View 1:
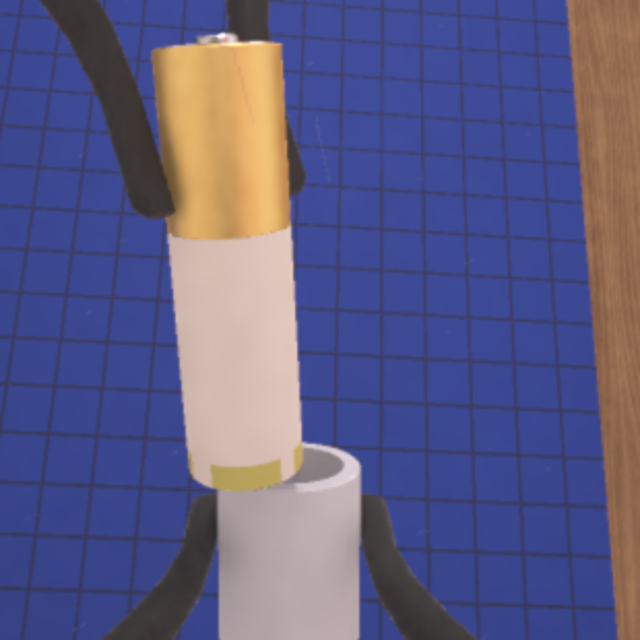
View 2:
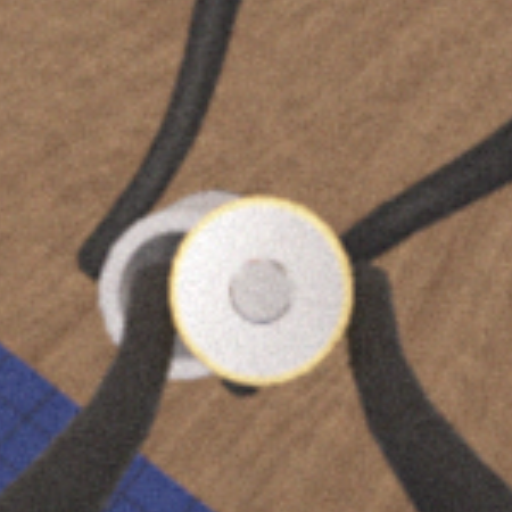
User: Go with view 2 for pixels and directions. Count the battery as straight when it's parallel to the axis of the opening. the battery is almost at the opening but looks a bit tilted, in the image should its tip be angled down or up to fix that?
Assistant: its tip should be angled up.
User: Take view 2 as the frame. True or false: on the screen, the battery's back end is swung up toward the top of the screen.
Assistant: True
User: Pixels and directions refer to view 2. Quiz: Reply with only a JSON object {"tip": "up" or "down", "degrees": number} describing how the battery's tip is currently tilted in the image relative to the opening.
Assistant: {"tip": "down", "degrees": 6}
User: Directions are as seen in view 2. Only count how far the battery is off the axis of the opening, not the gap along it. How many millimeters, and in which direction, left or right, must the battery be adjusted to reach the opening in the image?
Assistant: 13.3 mm, left
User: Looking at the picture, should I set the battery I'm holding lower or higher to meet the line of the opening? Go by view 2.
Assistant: lower
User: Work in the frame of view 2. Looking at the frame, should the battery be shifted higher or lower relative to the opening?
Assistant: Lower
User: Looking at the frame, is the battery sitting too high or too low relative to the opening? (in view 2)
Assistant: Too high
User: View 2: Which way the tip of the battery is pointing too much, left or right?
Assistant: It points too much to the left.
